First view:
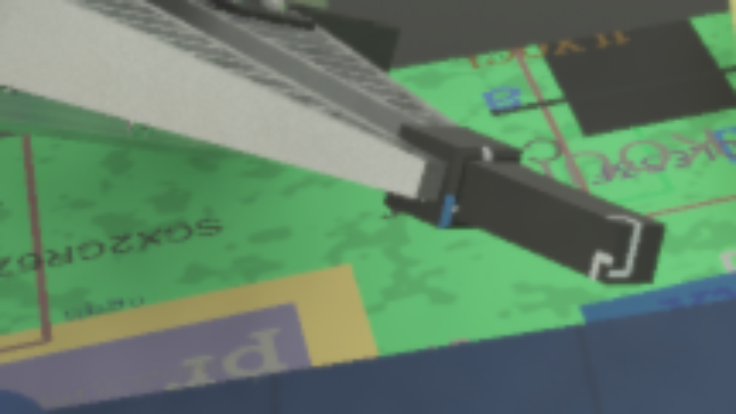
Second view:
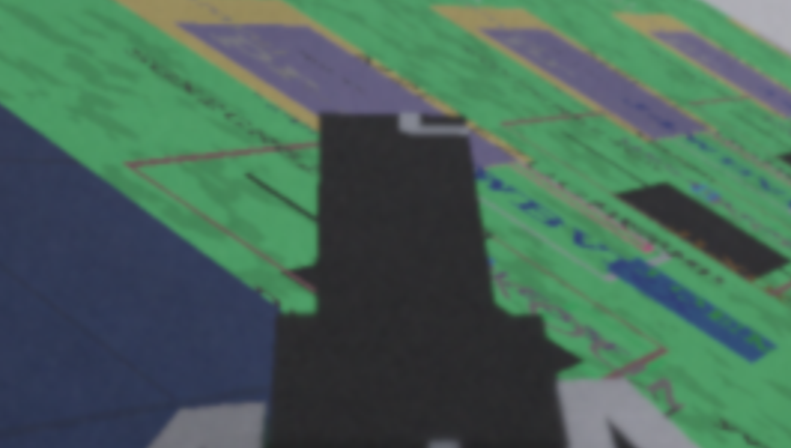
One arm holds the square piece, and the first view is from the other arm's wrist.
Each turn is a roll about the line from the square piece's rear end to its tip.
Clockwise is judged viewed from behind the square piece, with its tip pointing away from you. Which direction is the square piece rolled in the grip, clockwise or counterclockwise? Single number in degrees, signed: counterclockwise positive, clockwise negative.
-5

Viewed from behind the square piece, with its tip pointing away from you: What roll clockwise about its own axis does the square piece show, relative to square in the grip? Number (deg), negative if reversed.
5

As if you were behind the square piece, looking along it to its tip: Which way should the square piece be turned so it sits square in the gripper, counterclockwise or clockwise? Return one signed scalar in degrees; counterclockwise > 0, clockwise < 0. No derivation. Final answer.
5
